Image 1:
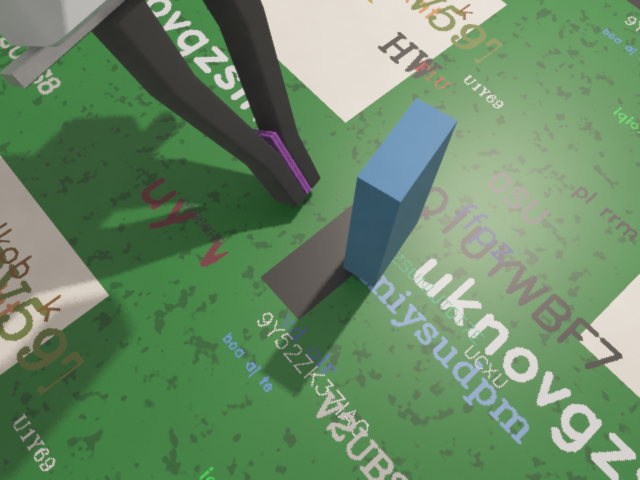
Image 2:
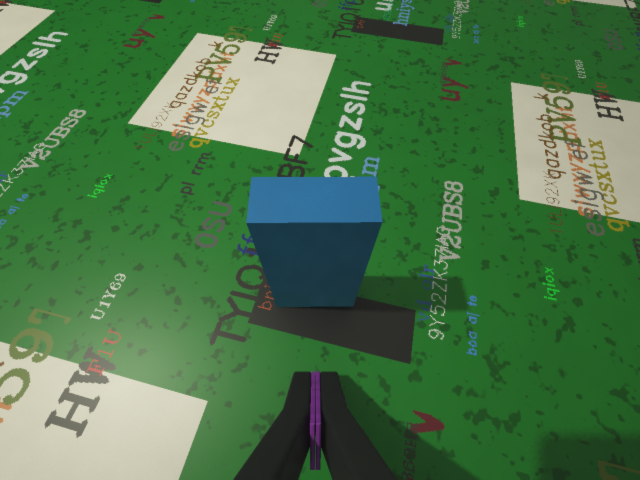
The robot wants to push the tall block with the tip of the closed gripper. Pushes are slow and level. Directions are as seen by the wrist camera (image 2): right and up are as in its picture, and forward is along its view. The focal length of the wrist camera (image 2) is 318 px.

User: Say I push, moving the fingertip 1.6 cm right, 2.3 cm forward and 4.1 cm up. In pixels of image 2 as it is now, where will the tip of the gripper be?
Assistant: [347, 291]

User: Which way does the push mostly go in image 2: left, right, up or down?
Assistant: up

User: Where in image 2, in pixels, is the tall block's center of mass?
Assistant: [314, 257]

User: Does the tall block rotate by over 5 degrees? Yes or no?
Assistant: Yes
